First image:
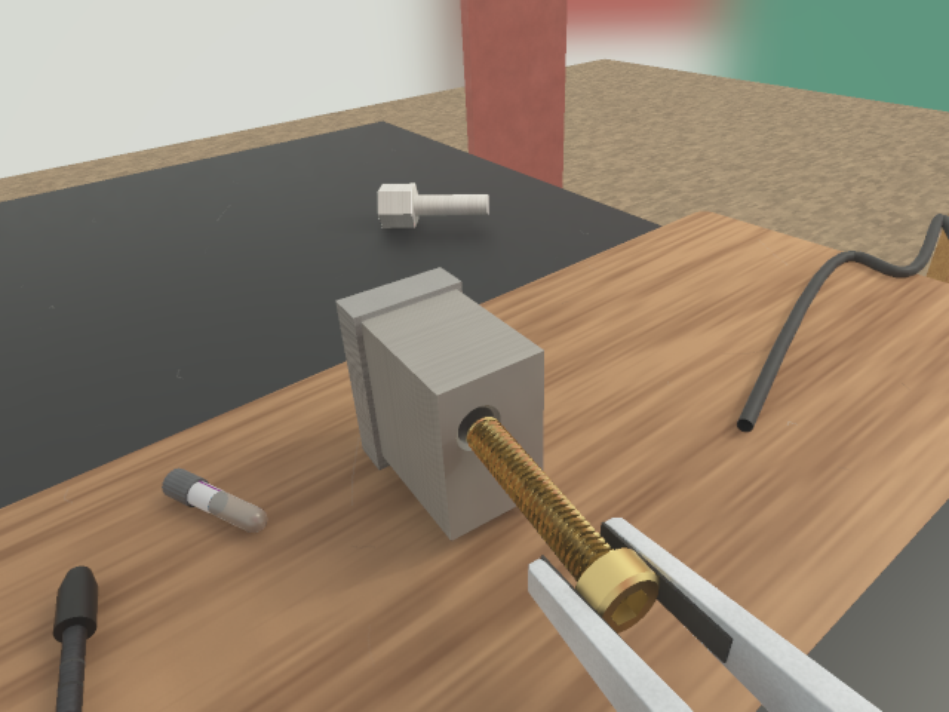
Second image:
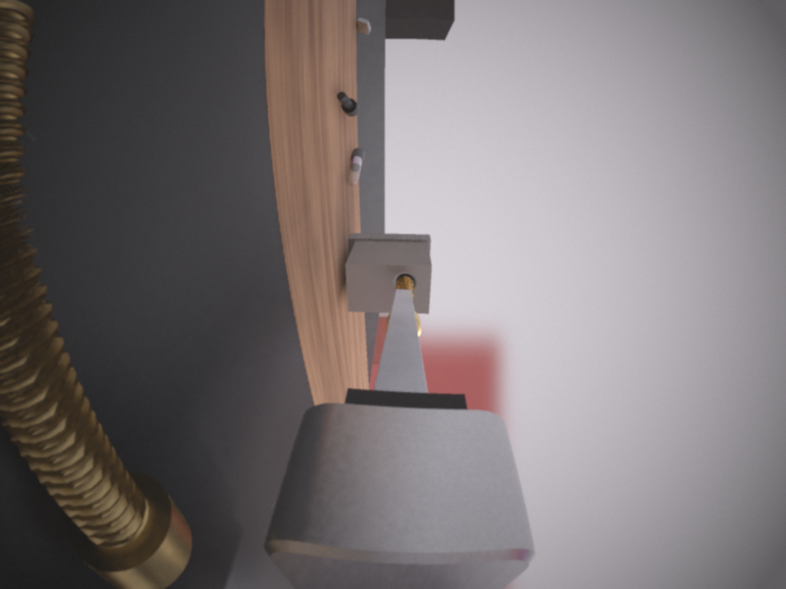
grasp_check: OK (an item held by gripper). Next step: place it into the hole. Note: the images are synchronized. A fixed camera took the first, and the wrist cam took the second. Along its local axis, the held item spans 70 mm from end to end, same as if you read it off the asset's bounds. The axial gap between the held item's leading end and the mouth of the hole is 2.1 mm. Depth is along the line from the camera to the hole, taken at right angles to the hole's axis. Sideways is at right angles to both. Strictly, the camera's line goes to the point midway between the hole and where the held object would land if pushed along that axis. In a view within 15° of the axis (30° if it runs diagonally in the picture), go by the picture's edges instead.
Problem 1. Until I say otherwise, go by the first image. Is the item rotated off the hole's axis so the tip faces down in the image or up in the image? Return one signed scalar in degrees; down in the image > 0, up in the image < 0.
-5
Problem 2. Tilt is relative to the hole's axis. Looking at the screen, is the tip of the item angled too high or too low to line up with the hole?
Too high
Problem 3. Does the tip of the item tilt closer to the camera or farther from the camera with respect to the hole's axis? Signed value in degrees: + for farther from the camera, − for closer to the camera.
+3
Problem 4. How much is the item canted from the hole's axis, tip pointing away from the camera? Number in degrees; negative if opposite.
+3
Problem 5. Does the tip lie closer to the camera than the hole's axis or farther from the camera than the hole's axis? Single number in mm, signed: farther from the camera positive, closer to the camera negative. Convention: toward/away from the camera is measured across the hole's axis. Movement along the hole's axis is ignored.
0
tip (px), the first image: (482, 432)
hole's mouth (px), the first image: (478, 428)
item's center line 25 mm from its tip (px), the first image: (525, 482)
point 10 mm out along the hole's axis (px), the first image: (497, 445)
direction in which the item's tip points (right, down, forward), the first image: [-0.45, -0.46, 0.76]
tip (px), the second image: (404, 283)
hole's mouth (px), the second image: (404, 282)
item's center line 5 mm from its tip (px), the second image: (404, 286)
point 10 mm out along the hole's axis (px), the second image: (404, 288)
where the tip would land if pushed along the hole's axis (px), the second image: (404, 282)
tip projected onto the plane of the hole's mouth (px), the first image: (478, 428)
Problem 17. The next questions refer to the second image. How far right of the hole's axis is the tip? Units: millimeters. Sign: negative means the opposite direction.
0
